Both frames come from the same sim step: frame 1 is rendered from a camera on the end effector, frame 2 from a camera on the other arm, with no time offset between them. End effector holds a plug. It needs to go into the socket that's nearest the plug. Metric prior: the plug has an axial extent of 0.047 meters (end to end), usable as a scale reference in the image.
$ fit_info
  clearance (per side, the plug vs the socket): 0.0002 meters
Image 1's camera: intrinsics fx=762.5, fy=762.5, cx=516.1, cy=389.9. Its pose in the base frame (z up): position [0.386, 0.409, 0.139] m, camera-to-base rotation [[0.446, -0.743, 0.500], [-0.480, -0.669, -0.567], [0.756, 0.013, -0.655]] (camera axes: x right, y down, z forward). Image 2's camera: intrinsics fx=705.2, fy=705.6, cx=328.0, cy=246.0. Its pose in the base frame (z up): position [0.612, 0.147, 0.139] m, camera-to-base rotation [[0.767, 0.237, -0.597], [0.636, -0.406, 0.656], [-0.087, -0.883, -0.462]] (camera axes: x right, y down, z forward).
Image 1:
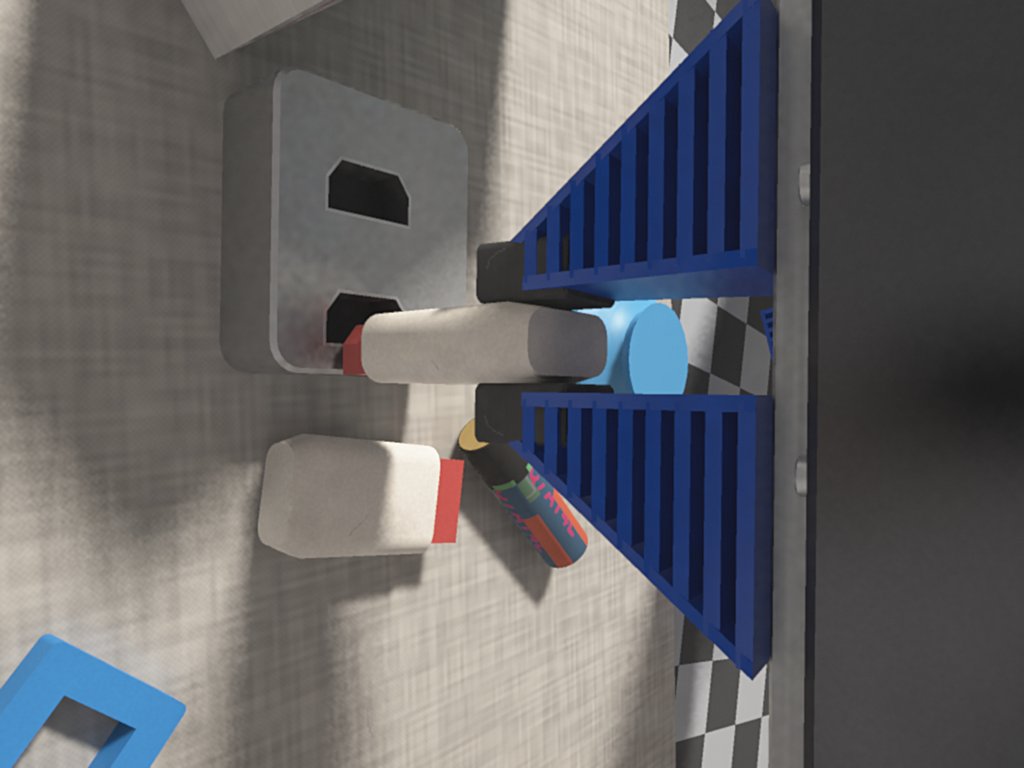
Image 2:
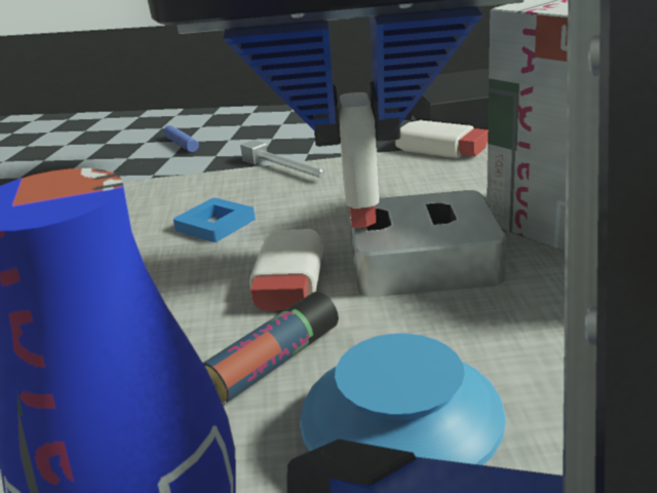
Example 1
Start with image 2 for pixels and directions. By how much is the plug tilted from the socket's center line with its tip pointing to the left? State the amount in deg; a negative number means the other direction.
0
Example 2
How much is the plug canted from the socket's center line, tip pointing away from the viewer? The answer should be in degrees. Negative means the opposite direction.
-1
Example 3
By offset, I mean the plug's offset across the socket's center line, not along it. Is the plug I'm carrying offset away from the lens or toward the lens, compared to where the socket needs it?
It's offset toward the lens.
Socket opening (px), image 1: [368, 320]
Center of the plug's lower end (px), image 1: [383, 351]
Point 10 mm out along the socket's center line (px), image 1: [401, 318]
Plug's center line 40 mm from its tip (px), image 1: [537, 345]
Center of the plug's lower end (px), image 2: [362, 216]
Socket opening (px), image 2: [377, 219]
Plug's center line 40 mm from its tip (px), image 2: [355, 117]
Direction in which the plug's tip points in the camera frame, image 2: [0.08, 0.89, 0.44]
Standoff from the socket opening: 2.4 mm
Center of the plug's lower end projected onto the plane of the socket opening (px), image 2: [362, 222]
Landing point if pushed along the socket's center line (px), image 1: [376, 352]
